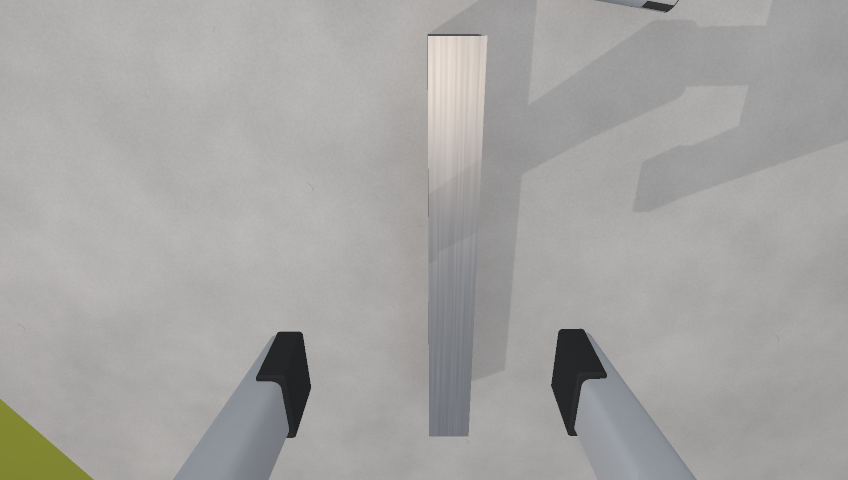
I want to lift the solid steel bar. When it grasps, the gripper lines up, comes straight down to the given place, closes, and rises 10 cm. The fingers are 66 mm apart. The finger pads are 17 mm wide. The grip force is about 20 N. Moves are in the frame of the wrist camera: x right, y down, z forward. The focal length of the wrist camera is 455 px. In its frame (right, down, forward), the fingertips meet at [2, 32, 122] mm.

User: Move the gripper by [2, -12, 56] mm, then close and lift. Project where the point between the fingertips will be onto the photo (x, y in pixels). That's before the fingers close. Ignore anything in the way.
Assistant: [434, 290]

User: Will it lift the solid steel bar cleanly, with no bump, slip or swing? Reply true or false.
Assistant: true

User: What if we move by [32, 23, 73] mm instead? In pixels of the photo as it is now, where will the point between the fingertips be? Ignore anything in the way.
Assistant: [502, 367]

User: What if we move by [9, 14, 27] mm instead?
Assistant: [457, 380]

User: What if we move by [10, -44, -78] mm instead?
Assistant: [543, 119]

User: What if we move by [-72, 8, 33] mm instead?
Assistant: [216, 357]
